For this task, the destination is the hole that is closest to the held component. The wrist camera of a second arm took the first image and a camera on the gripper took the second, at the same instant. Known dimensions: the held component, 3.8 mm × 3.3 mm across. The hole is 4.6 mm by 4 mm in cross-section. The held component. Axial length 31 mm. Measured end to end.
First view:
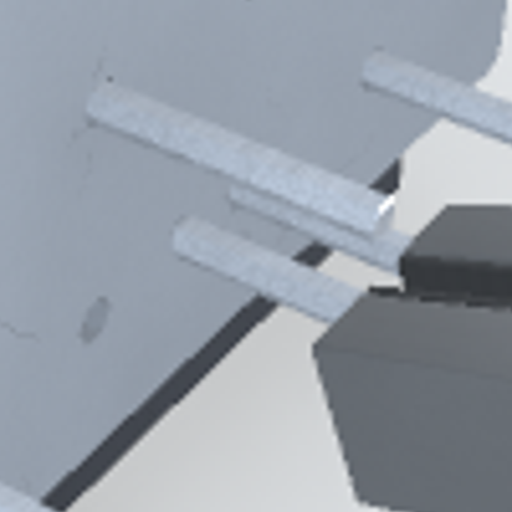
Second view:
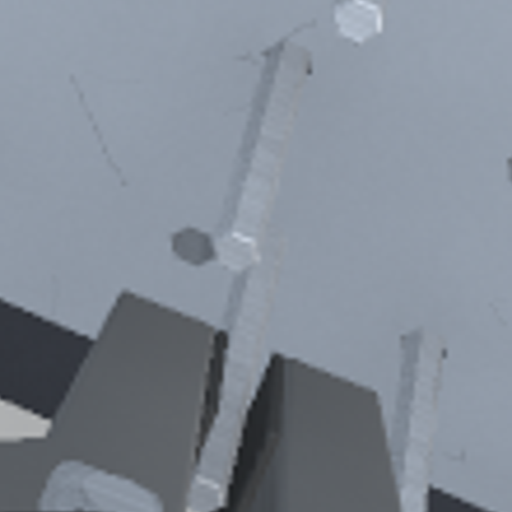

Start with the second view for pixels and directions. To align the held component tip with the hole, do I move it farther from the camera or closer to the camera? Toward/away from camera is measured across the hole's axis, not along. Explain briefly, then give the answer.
The second view: leading end at [267, 235], hole at [193, 246]
The first view: leading end at [178, 235], hole at [94, 320]
Let g be the gap along the axis, d the offset away from the second view's camera, and s the offset to the right in the second view
s ≈ 6.1 mm
In the second view it looks -2.8 mm out along the axis: 0.64 g + 0.76 d - 0.02 s = -2.8
In the first view it looks 3.4 mm out along the axis: 0.9 g + 0.35 d + 0.25 s = 3.4
Solving: g = 5.1 mm, d = -7.8 mm
So: Farther
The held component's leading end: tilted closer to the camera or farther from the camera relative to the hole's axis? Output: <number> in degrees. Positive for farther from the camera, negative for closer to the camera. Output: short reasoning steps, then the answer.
Leading end at [267, 235]
30 mm back along its center line: [202, 491]
If it were straight, that would be at [202, 491]
The difference has a component of 0.0 px closer to the camera
At about 9.94 px/mm, that's 0.0 / 9.94 = 0.0 mm
Its back end leans asin(0.0 / 30) = 0° that way
So: 0
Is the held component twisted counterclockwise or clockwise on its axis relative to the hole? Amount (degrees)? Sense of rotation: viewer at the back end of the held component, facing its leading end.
Can't tell exactly from this view: probably between 11 degrees clockwise and 23 degrees counterclockwise. I'd look again from closer, or from another side.
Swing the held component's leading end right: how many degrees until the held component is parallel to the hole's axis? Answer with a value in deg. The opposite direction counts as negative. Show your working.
Leading end at [267, 235]
30 mm back along its center line: [202, 491]
If it were straight, that would be at [202, 491]
The difference has a component of 0.0 px right
At about 13.64 px/mm, that's 0.0 / 13.64 = 0.0 mm
Its back end leans asin(0.0 / 30) = 0° that way
So: 0
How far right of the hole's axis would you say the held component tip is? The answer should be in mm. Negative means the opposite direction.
6.1
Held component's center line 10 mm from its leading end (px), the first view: [280, 279]
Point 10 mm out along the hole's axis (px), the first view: [193, 366]
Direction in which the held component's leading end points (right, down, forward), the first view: [-0.81, -0.36, 0.47]
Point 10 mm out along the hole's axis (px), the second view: [171, 318]
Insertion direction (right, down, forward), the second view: [0.15, -0.43, 0.89]
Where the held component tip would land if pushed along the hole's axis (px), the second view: [276, 200]
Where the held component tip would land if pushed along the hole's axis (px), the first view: [129, 213]
